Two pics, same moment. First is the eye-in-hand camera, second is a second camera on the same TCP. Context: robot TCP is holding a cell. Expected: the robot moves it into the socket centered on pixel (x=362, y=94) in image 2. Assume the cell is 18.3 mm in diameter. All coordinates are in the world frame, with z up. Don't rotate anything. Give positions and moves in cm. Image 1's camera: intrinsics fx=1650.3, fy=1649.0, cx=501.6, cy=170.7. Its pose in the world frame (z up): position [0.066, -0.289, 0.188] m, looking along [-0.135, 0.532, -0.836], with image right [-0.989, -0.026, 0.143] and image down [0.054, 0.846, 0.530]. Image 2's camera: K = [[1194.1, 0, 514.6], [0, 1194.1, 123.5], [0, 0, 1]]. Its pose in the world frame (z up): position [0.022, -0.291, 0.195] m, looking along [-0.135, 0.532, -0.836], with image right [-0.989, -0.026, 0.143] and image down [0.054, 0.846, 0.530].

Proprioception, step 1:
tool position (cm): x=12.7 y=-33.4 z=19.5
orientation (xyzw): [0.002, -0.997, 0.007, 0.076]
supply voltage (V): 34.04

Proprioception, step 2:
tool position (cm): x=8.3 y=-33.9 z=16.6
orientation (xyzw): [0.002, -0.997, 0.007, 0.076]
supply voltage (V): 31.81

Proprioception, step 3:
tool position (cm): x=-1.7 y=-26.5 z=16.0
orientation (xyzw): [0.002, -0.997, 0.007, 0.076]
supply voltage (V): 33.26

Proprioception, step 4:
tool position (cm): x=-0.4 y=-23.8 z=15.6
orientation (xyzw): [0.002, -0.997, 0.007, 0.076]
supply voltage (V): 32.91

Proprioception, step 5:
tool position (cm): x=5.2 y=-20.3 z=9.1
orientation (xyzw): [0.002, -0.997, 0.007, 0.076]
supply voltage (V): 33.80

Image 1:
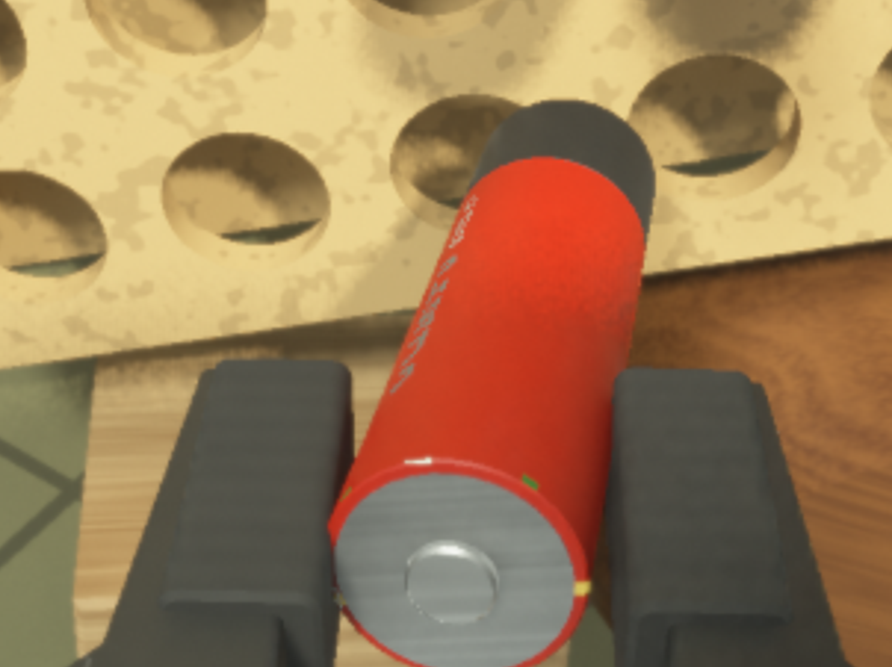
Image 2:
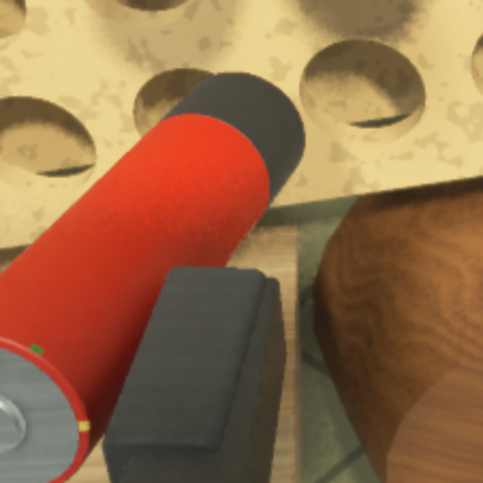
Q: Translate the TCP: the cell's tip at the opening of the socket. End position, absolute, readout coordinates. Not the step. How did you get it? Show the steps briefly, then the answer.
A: Now at x=5.2 y=-20.3 z=9.1
Move by x=-1.7 y=-0.1 z=-0.6
x: 5.2 - 1.7 = 3.5
y: -20.3 - 0.1 = -20.4
z: 9.1 - 0.6 = 8.5
Final answer: x=3.5 y=-20.4 z=8.5
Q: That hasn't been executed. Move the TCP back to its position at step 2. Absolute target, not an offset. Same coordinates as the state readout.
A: x=8.3 y=-33.9 z=16.6
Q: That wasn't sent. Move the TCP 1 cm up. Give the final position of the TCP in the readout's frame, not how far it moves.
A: x=5.2 y=-20.3 z=10.1
